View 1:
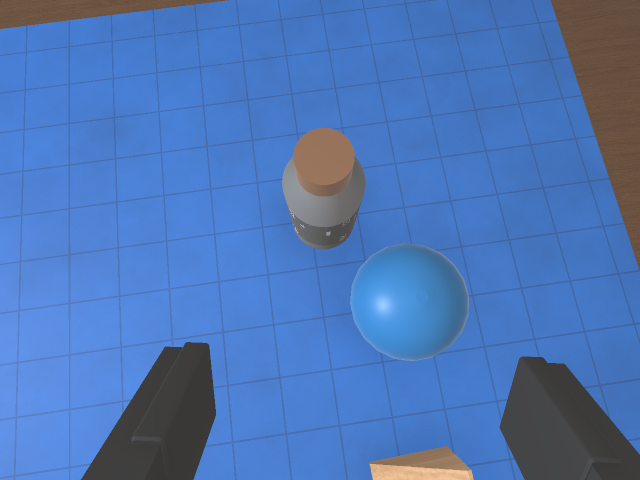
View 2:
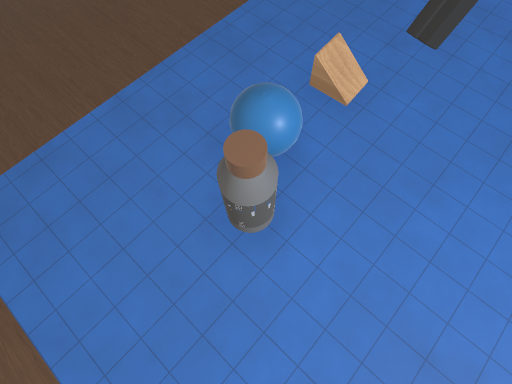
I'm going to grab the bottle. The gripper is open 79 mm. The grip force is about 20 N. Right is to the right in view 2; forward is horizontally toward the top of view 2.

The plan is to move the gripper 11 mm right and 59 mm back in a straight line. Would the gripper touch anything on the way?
No.
